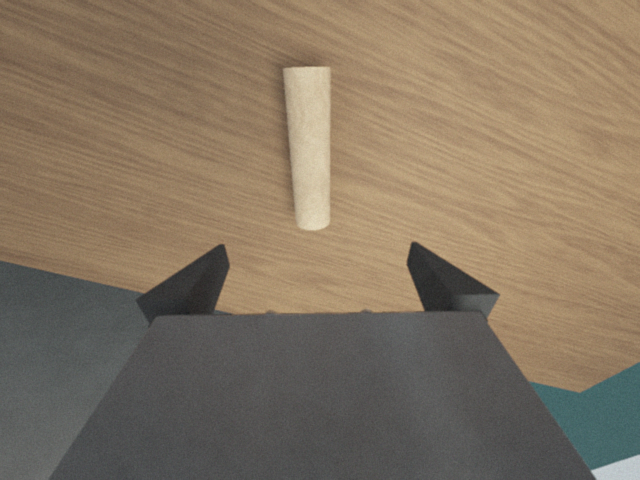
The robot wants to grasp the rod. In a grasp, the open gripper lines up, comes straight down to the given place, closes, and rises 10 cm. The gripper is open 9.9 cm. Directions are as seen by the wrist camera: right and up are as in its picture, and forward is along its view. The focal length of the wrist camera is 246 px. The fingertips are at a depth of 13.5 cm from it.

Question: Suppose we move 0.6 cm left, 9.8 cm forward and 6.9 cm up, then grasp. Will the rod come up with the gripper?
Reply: Yes.
